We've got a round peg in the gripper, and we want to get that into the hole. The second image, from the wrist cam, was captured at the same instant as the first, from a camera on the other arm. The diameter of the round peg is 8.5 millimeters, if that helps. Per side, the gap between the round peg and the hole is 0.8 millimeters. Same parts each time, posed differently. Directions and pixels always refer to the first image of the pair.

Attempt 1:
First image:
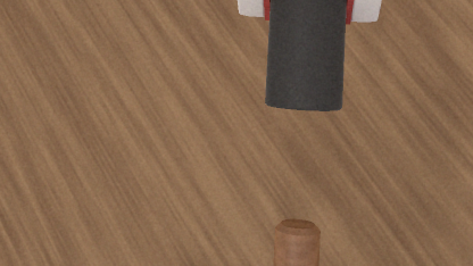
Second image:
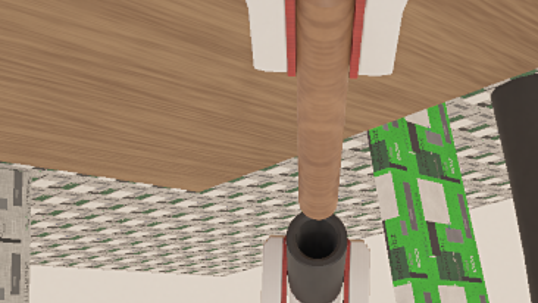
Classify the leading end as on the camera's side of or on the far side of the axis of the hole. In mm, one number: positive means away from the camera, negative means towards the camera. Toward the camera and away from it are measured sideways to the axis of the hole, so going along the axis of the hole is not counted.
-0.1
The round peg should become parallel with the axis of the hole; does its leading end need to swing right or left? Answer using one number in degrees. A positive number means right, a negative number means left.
0
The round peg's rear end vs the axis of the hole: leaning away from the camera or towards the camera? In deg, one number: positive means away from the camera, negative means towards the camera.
0
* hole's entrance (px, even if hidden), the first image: (303, 107)
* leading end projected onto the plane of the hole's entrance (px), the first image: (303, 107)

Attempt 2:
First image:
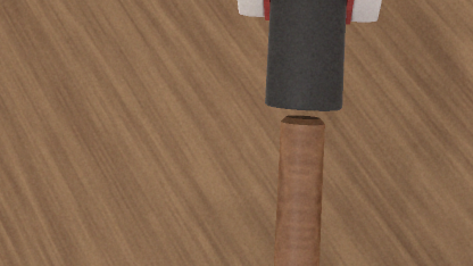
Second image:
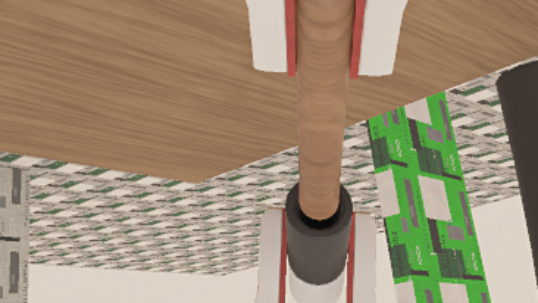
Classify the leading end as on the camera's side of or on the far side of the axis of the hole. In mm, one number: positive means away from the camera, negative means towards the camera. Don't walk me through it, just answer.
0.0
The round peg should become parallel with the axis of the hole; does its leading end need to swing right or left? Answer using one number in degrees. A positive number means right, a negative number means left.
0
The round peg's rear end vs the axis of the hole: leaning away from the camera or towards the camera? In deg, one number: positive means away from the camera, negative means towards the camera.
0
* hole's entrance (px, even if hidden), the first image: (303, 107)
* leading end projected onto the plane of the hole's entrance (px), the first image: (303, 107)

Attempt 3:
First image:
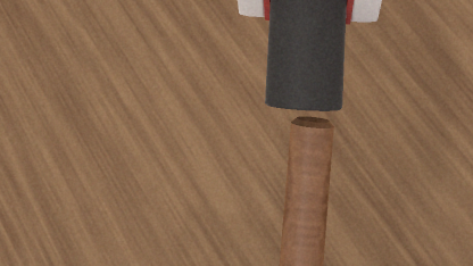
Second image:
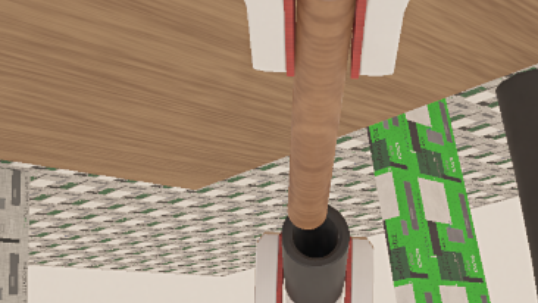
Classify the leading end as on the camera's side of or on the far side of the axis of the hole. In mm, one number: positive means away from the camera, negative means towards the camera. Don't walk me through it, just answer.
3.7
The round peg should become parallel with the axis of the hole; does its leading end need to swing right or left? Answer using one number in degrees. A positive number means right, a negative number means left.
-2
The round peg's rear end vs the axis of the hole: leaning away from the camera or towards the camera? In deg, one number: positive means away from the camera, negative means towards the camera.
2
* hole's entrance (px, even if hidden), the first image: (303, 107)
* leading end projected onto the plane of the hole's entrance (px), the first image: (313, 106)
